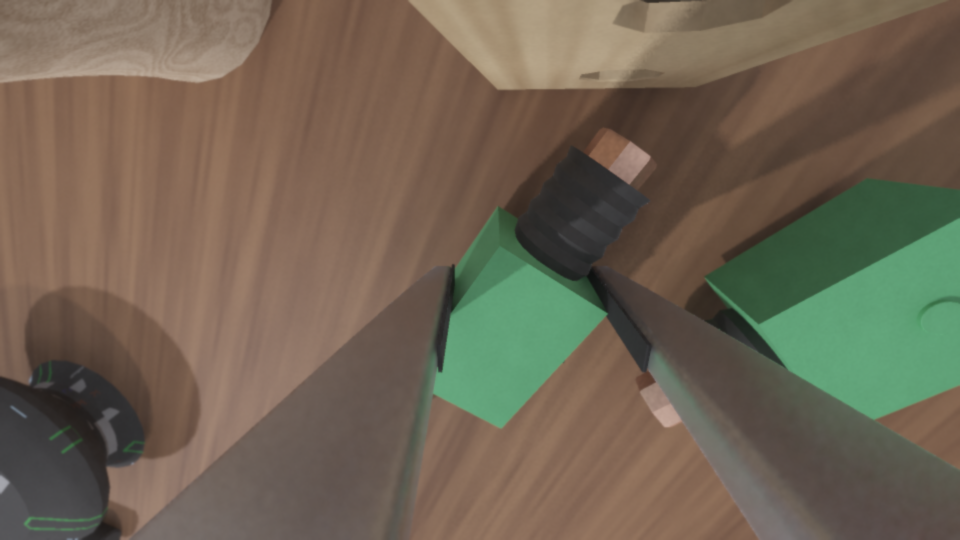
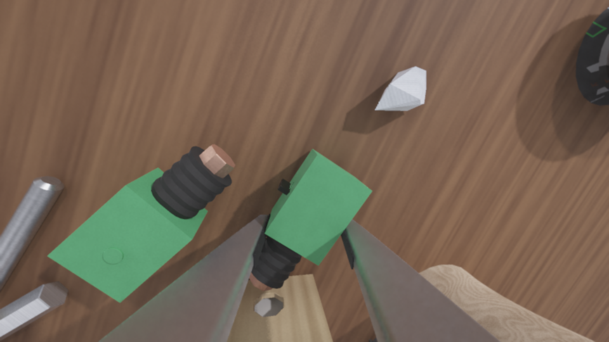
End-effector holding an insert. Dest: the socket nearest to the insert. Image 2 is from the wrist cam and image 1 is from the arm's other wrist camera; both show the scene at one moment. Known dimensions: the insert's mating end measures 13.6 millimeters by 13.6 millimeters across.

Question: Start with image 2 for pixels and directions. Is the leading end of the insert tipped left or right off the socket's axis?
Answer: left
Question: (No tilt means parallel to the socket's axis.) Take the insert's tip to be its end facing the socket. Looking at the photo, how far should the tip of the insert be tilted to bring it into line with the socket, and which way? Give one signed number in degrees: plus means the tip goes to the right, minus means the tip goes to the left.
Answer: 32.9°
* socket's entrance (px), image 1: (619, 76)
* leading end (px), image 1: (629, 145)
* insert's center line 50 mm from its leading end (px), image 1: (499, 311)
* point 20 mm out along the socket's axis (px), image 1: (607, 177)
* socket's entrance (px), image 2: (269, 303)
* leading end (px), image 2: (260, 280)
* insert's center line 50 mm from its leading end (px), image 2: (315, 201)
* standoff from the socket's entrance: 13 mm
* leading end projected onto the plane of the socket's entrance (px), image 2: (261, 302)
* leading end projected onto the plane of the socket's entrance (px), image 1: (638, 77)
